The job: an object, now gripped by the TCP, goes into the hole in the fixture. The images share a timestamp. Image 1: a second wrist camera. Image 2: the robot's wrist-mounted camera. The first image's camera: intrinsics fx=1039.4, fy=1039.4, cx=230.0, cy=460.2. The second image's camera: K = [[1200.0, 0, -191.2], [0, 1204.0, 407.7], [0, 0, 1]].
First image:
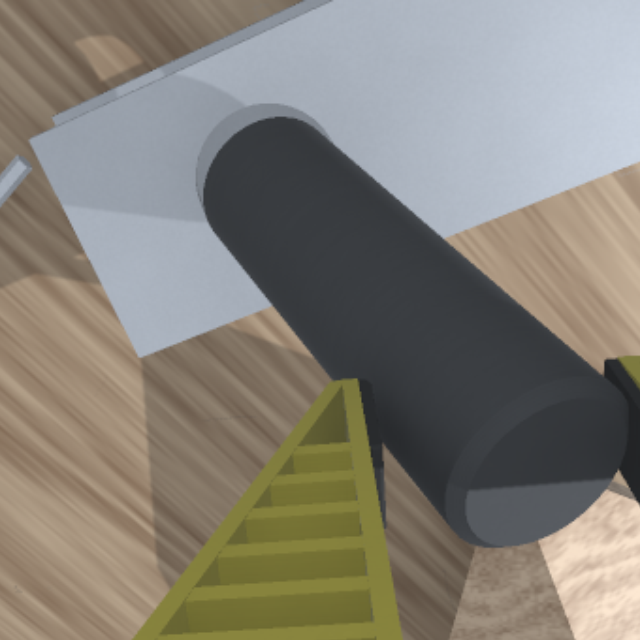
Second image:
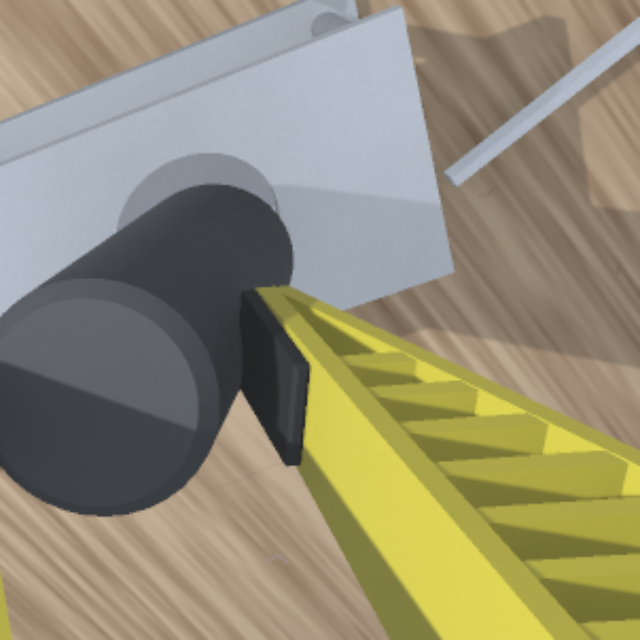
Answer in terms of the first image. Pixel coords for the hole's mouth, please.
(268, 178)
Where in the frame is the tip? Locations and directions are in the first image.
(266, 183)
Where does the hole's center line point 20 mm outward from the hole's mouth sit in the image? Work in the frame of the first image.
(266, 206)
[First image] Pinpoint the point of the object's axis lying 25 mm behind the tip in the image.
(325, 245)
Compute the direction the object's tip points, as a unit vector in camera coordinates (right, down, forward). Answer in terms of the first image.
[-0.36, -0.59, 0.73]
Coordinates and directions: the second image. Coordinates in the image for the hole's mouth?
(197, 231)
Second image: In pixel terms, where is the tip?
(211, 261)
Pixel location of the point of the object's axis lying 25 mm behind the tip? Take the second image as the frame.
(186, 290)
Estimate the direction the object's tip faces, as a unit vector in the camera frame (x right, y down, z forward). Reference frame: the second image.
[0.43, -0.27, 0.86]
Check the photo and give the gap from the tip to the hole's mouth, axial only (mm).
9.9
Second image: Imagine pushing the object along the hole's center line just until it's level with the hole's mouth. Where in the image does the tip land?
(196, 239)
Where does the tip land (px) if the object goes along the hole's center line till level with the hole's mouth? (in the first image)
(267, 170)
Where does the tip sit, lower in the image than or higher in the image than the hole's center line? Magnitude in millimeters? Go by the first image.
1.5 mm higher
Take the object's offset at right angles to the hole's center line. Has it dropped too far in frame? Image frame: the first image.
No
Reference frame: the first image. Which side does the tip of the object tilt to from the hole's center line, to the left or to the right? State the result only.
left
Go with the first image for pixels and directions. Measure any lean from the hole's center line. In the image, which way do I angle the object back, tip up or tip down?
Tip down
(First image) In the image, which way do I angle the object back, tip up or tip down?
Tip down
